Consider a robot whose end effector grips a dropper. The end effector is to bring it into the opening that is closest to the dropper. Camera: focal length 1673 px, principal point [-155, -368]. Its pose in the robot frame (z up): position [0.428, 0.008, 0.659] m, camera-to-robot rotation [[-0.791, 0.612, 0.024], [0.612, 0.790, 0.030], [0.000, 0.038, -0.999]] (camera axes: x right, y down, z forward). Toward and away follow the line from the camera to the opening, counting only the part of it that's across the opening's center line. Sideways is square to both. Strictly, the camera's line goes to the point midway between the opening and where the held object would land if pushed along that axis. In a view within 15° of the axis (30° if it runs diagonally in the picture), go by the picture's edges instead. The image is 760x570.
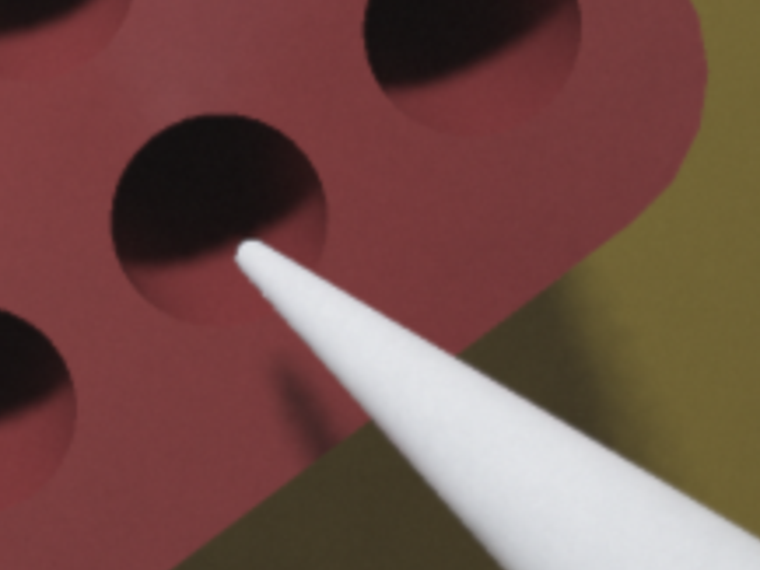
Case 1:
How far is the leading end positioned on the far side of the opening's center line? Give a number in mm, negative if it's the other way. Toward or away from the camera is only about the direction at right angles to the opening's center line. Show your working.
Leading end at [251, 256], opening at [219, 220]
Gap along the axis ≈ 9.4 mm
Pushed straight in, it lands at [217, 199]
Its miss has a component of 19.2 px nearer to the camera
Scale that way ≈ 14.64 px/mm
Offset = 19.2 / 14.64 = 1.3 mm
Answer: -1.3
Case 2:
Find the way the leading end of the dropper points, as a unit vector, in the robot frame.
[0.19, -0.13, -0.97]
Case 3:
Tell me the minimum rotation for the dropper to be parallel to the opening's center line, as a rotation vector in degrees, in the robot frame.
[7, 11, 0]
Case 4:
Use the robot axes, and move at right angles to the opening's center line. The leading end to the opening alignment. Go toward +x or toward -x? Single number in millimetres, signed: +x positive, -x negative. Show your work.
Move to the right ≈ -0.6 mm, along [-0.99, 0.13, 0.00]
Move further from the camera ≈ 1.3 mm, along [0.13, 0.99, 0.00]
x: -0.6 × -0.99 + 1.3 × 0.13 = 0.8 mm
Answer: 0.8
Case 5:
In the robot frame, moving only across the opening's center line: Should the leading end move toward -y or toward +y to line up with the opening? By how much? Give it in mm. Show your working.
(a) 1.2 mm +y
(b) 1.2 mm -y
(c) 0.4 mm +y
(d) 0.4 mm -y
Move to the right ≈ -0.6 mm, along [-0.99, 0.13, 0.00]
Move further from the camera ≈ 1.3 mm, along [0.13, 0.99, 0.00]
y: -0.6 × 0.13 + 1.3 × 0.99 = 1.2 mm
Answer: a
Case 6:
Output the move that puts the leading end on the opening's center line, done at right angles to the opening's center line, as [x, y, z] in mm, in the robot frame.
[0.8, 1.2, 0.0]
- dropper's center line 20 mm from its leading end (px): [436, 411]
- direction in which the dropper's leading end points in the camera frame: [-0.23, -0.02, 0.97]
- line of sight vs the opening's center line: 25°
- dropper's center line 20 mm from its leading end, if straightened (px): [349, 422]
